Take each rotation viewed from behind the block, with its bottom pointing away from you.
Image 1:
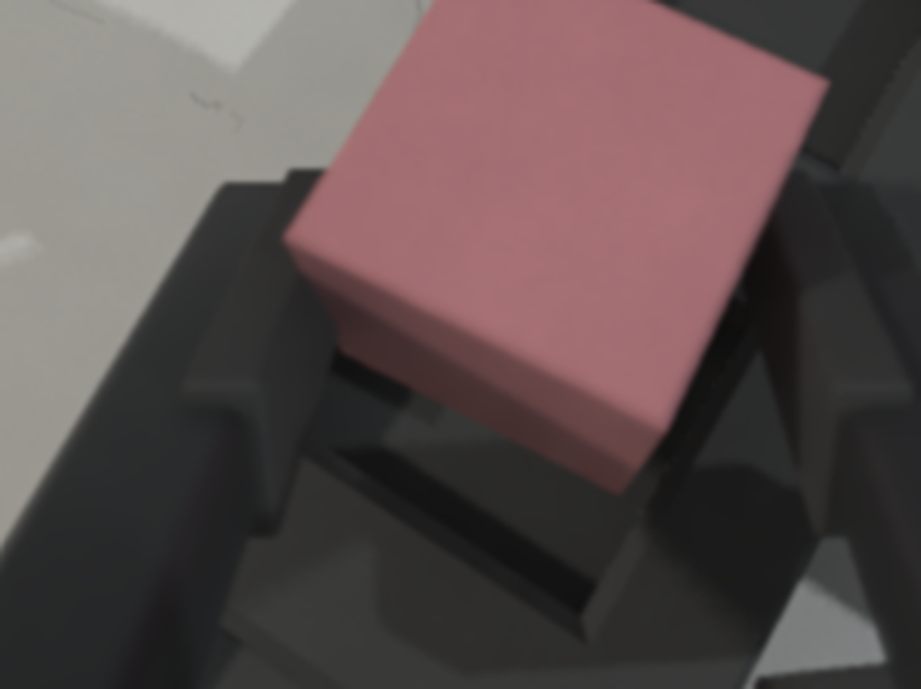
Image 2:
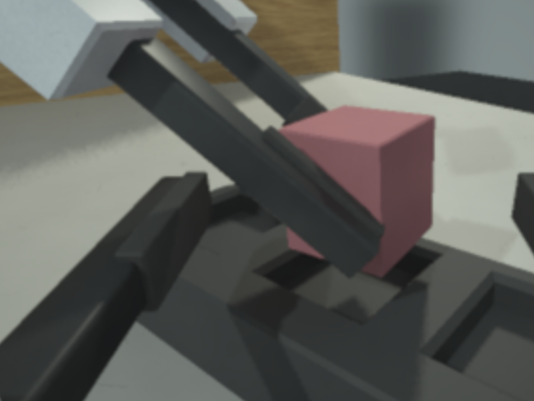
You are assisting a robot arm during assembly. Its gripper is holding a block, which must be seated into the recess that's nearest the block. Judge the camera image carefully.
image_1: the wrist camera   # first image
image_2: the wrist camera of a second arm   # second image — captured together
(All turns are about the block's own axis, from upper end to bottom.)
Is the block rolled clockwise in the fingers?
yes
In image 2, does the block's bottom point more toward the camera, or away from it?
away
